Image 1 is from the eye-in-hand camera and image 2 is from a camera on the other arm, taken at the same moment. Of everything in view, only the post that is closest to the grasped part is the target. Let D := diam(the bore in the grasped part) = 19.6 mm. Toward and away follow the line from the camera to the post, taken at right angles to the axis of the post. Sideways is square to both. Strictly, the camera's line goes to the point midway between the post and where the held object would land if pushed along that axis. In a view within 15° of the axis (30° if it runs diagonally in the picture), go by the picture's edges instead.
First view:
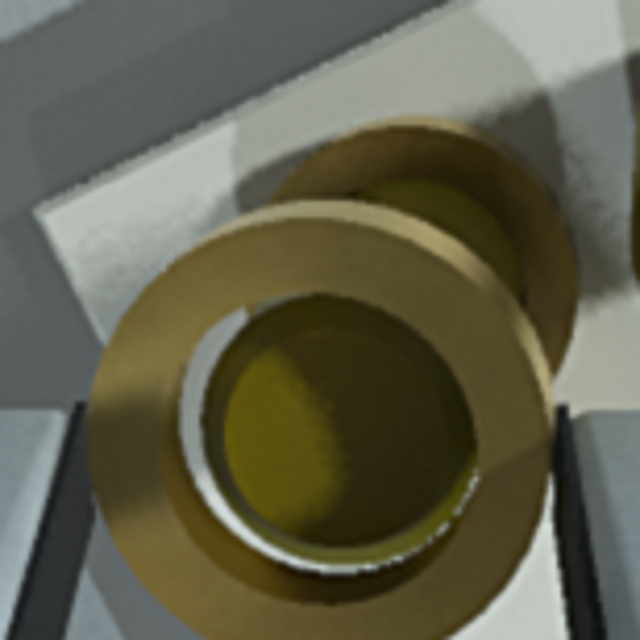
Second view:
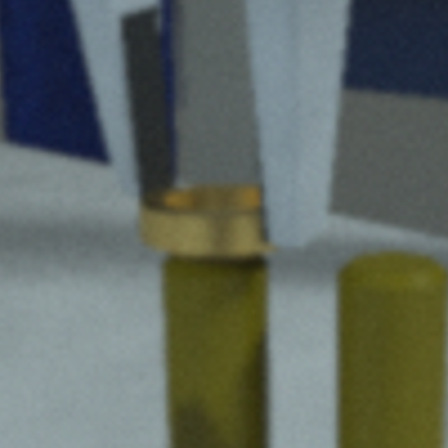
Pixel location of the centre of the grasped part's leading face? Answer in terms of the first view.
(331, 424)
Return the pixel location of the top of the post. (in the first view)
(335, 440)
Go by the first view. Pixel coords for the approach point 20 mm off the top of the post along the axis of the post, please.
(286, 537)
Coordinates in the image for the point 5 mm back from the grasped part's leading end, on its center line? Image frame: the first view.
(320, 445)
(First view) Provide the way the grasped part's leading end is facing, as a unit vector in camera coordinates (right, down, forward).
[0.11, -0.31, 0.94]
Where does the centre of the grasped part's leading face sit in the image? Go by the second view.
(221, 236)
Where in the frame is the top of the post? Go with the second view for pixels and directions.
(214, 252)
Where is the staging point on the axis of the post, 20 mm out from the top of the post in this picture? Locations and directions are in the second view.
(211, 136)
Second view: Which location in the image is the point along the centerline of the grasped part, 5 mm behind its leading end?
(221, 207)
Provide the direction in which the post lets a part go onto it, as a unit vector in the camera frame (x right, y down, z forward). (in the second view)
[0.02, 0.96, 0.27]
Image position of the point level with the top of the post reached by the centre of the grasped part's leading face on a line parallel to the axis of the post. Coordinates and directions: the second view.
(222, 250)
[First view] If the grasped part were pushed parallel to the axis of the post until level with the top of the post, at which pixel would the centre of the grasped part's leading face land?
(337, 413)
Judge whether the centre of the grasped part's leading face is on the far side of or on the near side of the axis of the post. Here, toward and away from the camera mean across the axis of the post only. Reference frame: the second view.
far side
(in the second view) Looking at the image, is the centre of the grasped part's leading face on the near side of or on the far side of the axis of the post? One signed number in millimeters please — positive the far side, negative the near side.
1
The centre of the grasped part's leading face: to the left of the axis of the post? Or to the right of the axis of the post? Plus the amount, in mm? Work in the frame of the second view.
right, 1 mm
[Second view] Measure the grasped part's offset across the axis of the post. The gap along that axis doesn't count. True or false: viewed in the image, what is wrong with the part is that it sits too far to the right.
True
